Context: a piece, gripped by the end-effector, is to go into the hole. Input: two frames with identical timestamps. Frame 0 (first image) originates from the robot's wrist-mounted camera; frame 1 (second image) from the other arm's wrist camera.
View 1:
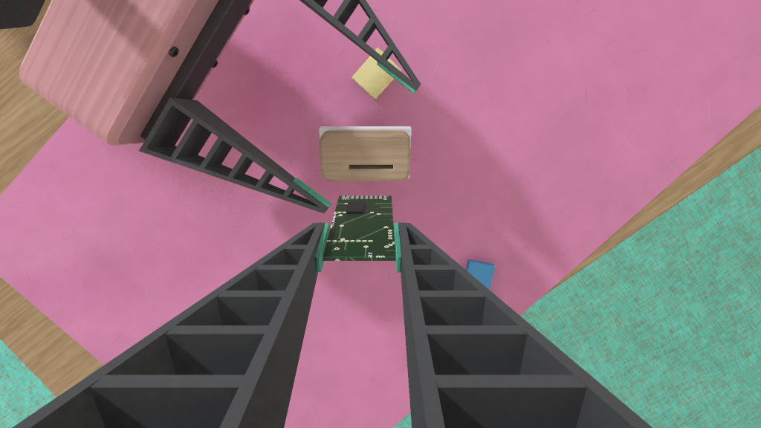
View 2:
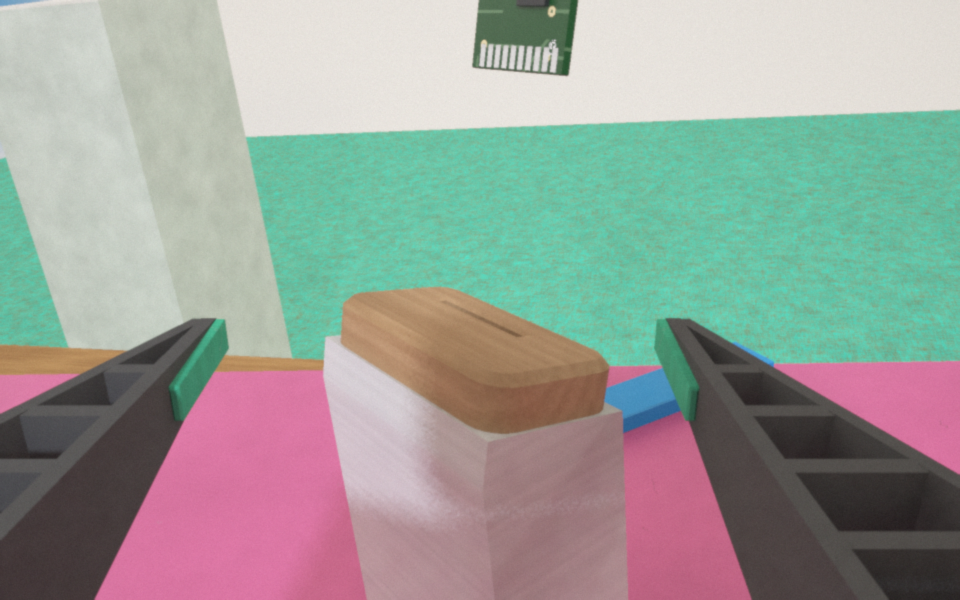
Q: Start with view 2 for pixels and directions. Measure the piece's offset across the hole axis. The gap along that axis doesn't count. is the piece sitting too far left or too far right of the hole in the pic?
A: too far right
